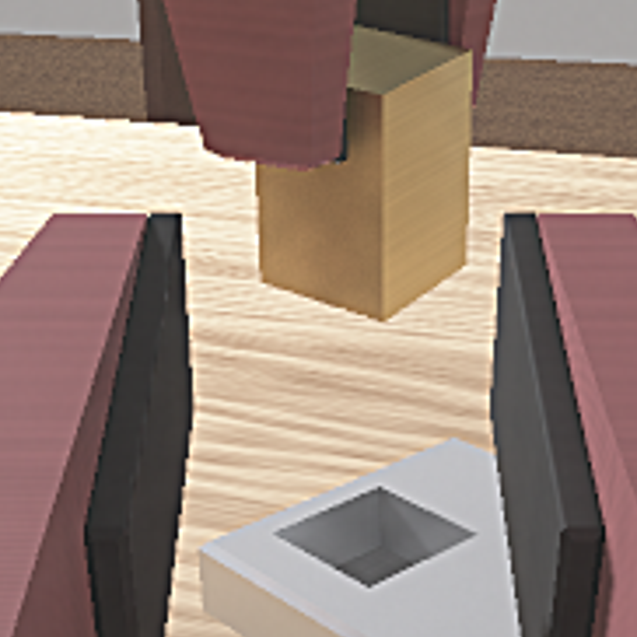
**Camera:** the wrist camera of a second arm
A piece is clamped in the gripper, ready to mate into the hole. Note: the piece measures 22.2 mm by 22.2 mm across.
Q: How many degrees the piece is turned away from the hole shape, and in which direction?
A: 13° counterclockwise
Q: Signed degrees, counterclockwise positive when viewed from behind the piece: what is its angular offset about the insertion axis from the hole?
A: +13
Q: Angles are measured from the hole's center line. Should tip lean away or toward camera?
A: toward
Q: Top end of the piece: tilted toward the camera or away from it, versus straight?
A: Toward
